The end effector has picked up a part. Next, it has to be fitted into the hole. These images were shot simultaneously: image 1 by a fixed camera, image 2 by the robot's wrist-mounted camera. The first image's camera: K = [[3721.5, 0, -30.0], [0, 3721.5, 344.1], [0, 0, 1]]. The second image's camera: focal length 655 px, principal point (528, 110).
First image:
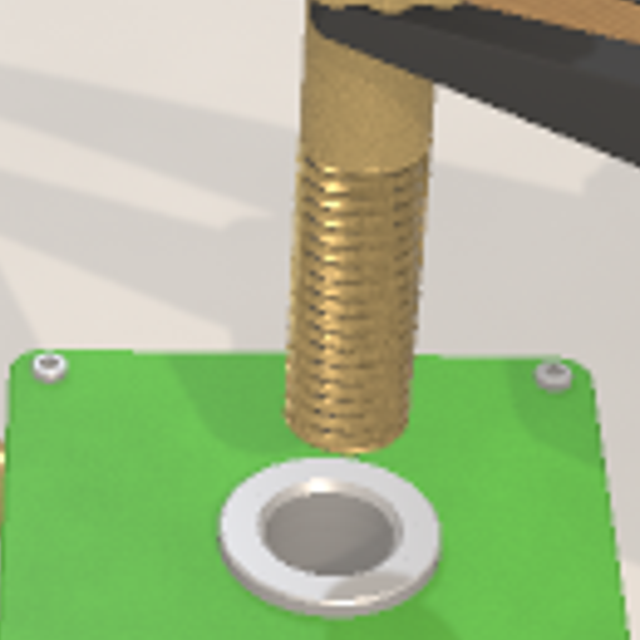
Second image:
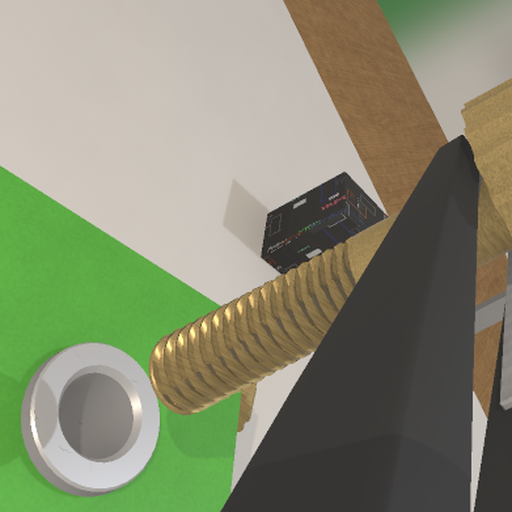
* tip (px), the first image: (346, 417)
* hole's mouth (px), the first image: (330, 527)
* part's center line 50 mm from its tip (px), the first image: (368, 85)
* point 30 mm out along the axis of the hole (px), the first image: (342, 343)
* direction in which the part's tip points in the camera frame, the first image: [0.01, 0.78, 0.62]
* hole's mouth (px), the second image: (102, 411)
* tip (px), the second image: (179, 374)
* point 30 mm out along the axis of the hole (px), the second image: (231, 344)
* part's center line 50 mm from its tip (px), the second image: (406, 255)
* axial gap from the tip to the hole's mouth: 1.9 cm
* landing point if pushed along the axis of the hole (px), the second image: (100, 416)
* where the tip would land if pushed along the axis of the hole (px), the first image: (338, 528)

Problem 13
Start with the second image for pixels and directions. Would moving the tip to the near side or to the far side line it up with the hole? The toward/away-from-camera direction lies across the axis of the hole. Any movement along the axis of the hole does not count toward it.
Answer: far side

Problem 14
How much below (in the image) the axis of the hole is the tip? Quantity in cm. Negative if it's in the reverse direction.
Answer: 0.1

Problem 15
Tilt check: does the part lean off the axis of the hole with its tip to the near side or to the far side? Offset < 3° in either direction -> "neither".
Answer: neither

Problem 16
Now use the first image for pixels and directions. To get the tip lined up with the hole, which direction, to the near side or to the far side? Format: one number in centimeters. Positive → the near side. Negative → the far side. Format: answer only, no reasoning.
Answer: 0.0
